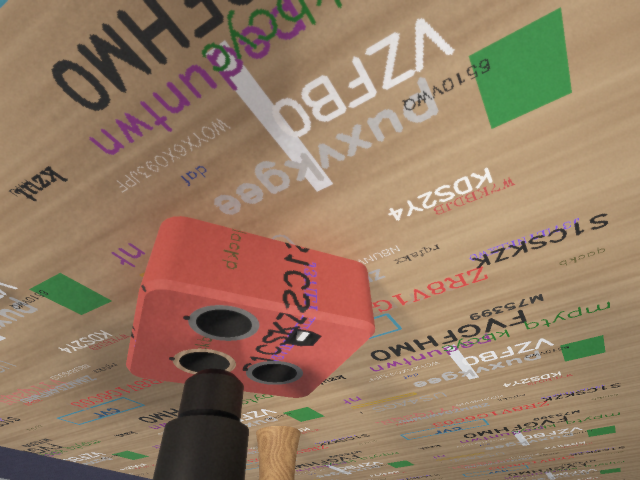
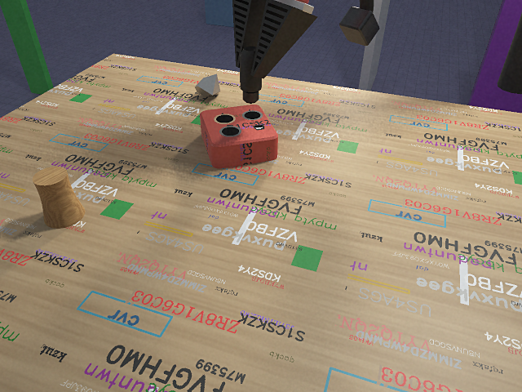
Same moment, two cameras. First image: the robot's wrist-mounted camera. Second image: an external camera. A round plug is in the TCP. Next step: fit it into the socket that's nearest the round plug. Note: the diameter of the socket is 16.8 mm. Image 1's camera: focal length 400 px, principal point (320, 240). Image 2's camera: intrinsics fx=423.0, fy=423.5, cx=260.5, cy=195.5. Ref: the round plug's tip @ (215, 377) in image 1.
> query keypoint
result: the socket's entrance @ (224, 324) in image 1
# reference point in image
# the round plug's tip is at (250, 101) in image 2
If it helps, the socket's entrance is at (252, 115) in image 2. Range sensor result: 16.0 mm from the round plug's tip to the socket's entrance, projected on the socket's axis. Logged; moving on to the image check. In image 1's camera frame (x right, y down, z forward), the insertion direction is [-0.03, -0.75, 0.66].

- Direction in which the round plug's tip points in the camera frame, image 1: [-0.02, -0.73, 0.68]
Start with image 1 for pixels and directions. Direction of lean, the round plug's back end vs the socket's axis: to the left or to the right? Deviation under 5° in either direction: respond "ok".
ok
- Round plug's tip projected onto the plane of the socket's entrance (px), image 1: (223, 326)
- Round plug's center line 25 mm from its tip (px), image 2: (250, 76)
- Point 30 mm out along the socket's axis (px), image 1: (208, 428)
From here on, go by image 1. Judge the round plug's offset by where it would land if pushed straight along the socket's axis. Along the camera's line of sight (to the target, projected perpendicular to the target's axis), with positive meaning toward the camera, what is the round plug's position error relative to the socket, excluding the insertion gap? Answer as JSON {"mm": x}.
{"mm": -1.7}
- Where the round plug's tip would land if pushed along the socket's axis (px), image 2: (250, 115)
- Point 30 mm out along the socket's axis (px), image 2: (252, 87)
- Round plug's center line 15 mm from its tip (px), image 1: (206, 434)
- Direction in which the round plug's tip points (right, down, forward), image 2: [-0.02, 0.79, 0.61]
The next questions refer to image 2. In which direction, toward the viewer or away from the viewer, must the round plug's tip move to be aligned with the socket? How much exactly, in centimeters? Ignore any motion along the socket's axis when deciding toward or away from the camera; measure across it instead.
Away, 0.06 cm
